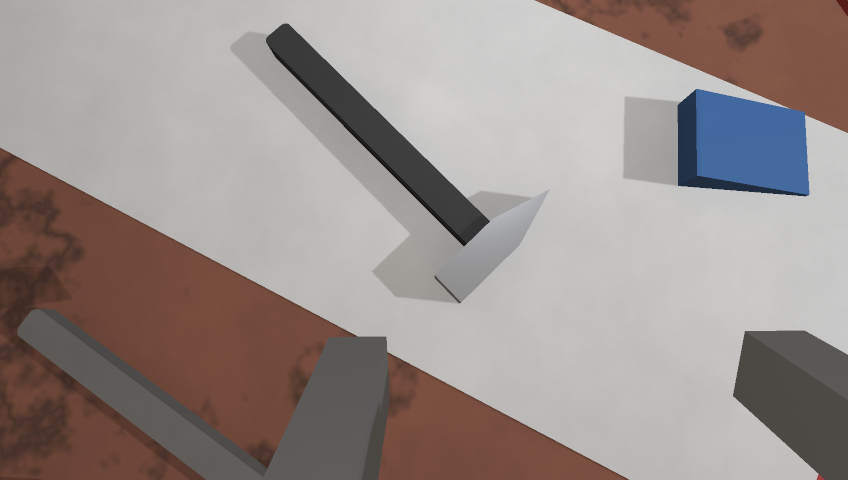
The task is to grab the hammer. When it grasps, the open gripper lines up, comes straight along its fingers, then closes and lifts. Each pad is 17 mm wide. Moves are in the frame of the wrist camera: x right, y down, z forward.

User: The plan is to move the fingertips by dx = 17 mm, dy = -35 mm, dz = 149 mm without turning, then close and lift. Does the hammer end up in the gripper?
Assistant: No.

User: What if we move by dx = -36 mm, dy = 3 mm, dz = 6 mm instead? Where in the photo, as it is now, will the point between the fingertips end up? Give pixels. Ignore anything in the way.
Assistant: (413, 367)

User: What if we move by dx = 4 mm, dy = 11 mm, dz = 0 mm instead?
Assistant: (575, 411)

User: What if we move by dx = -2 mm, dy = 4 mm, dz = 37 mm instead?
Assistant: (518, 343)

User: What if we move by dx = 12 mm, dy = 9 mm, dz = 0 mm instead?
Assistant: (610, 400)
